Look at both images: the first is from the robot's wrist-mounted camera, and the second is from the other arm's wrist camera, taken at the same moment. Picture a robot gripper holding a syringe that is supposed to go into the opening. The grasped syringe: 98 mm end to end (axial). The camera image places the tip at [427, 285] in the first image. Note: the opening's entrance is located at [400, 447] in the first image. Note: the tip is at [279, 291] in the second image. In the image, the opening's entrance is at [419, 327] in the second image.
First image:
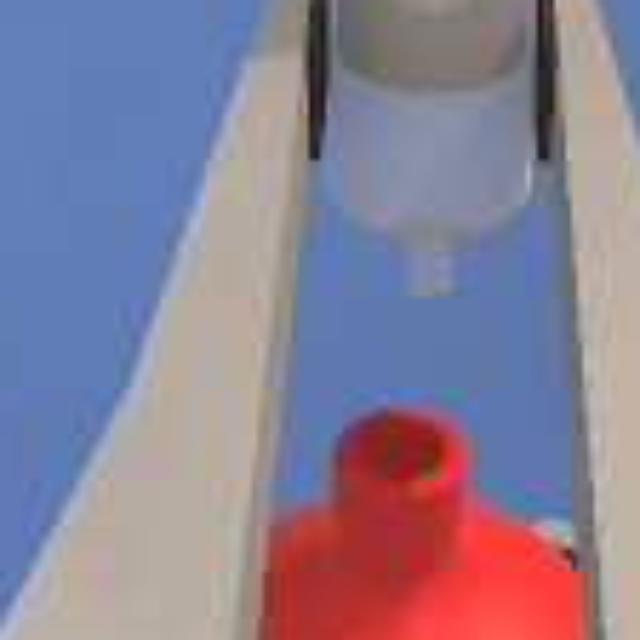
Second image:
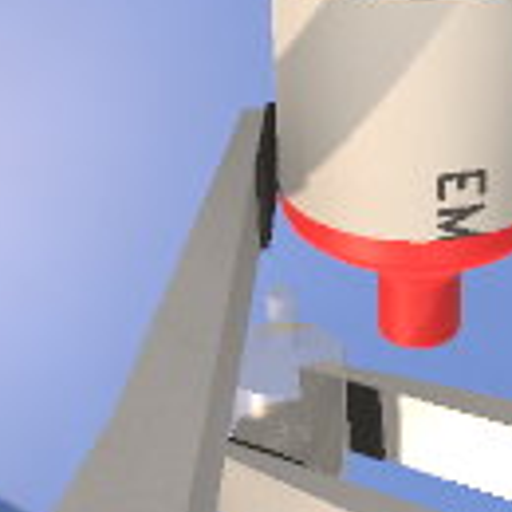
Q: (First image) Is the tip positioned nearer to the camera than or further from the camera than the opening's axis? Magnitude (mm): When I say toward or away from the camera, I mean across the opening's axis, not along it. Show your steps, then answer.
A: The first image: tip at [427, 285], opening at [400, 447]
The second image: tip at [279, 291], opening at [419, 327]
Let g be the gap along the axis, d the offset away from the first image's camera, and s the offset to the right in the first image
s ≈ 2.0 mm
In the first image it looks 15.8 mm out along the axis: 0.77 g + 0.64 d = 15.8
In the second image it looks -5.6 mm out along the axis: 0.84 g - 0.28 d + 0.47 s = -5.6
Solving: g = 0.3 mm, d = 24.3 mm
So: 24.3 mm further
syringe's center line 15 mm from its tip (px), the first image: [429, 157]
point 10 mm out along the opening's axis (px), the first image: [403, 357]
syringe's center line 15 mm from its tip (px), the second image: [283, 371]
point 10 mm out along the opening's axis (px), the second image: [419, 383]
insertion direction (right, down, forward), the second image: [0.02, -0.93, -0.37]
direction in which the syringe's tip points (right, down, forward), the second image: [0.01, -0.92, -0.39]
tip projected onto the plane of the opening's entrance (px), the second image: [279, 288]
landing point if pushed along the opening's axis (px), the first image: [427, 288]
